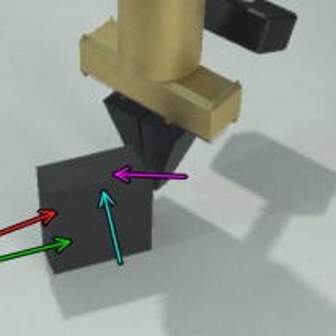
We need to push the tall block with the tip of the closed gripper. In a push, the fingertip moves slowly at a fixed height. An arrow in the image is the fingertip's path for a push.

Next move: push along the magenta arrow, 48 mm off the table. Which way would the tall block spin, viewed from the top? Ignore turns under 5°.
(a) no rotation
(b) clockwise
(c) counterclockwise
c
